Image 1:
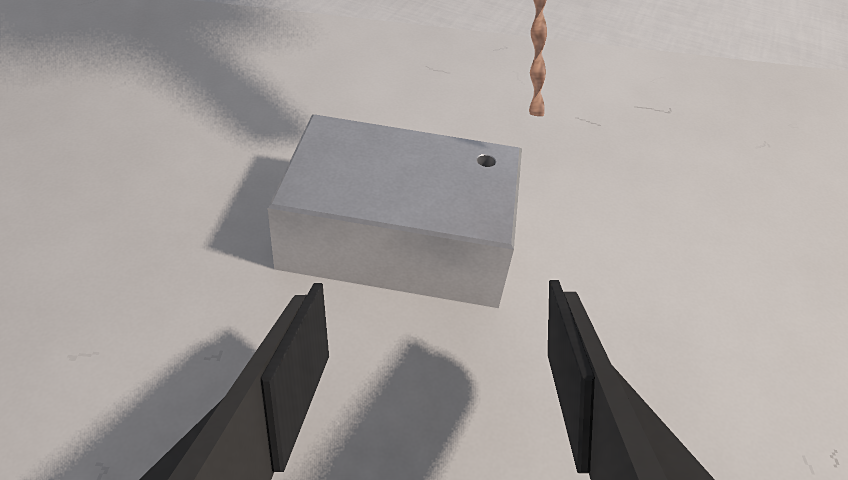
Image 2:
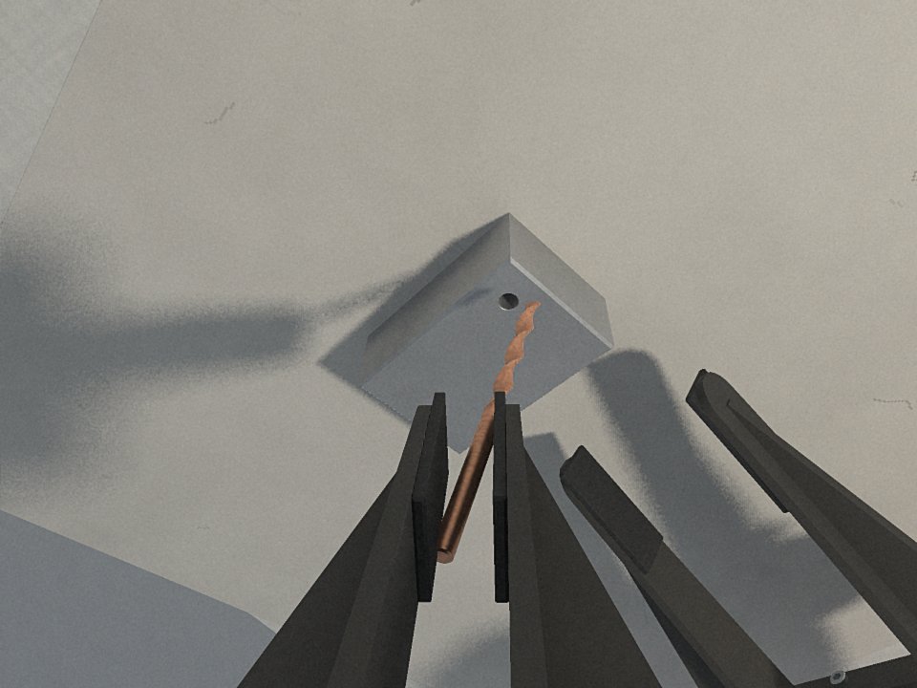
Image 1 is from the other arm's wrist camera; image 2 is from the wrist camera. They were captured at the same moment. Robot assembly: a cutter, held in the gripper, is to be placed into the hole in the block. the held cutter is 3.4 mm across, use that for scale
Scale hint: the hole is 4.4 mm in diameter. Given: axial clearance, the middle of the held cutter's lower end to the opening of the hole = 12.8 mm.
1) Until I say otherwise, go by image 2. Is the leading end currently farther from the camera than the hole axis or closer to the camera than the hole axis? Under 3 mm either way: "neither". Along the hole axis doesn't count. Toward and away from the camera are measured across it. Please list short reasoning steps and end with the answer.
Image 2: leading end at (532, 304), hole at (508, 301)
Image 1: leading end at (536, 114), hole at (486, 160)
Let g be the gap along the axis, d the offset away from image 2's camera, and s the offset to the right in image 2
s ≈ 5.1 mm
In image 2 it looks 0.7 mm out along the axis: 0.58 g + 0.81 d - 0.02 s = 0.7
In image 1 it looks 12.0 mm out along the axis: 0.79 g - 0.47 d - 0.39 s = 12.0
Solving: g = 12.8 mm, d = -8.2 mm
Final answer: Closer
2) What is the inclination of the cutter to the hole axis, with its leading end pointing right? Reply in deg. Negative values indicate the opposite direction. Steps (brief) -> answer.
Leading end at (532, 304)
50 mm back along its center line: (463, 494)
If it were straight, that would be at (546, 502)
The difference has a component of 82.6 px left
At about 6.7 px/mm, that's 82.6 / 6.7 = 12.3 mm
Its tail end leans asin(12.3 / 50) = 14° that way, so its leading end points right
Final answer: 14
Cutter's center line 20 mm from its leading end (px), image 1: (538, 24)
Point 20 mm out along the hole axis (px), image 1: (500, 87)
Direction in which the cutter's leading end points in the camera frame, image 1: [0.07, 0.82, 0.56]
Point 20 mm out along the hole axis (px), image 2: (510, 359)
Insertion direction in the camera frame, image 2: [0.04, -0.63, 0.78]
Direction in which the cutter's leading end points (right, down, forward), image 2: [0.28, -0.61, 0.74]
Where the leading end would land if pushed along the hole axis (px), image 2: (530, 269)
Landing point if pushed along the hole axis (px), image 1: (525, 159)
